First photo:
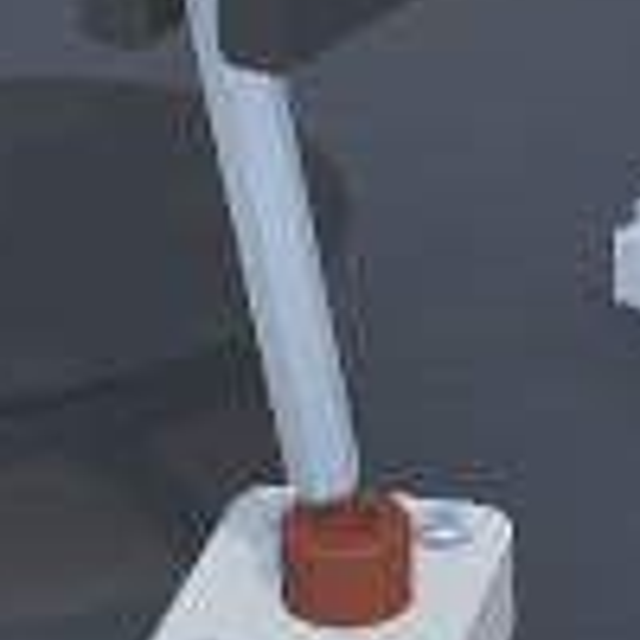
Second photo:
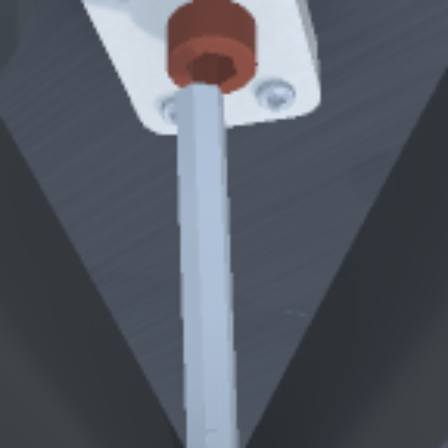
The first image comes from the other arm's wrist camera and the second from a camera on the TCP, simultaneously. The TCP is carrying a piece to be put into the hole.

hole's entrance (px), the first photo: (344, 519)
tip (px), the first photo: (325, 481)
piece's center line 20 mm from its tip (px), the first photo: (286, 288)
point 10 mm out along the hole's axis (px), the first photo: (340, 405)
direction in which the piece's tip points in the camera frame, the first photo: [0.15, 0.70, 0.70]
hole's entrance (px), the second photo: (211, 69)
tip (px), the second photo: (199, 91)
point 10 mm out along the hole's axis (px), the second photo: (212, 133)
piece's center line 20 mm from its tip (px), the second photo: (205, 254)
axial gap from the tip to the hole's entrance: 3.2 mm
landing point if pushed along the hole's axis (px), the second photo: (199, 71)
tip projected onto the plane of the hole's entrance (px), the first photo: (327, 517)

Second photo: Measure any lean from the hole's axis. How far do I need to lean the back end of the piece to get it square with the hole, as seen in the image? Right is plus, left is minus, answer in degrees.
-2°

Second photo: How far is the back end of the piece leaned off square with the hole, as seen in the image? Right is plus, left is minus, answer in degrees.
2°

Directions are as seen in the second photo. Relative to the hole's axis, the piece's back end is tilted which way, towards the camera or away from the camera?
away

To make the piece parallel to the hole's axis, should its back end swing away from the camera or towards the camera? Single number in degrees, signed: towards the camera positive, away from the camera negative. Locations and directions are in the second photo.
16

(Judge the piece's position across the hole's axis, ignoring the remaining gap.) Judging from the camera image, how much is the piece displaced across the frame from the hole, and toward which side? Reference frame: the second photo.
1.4 mm toward the left

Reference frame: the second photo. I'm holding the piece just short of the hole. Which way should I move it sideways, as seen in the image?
Right.
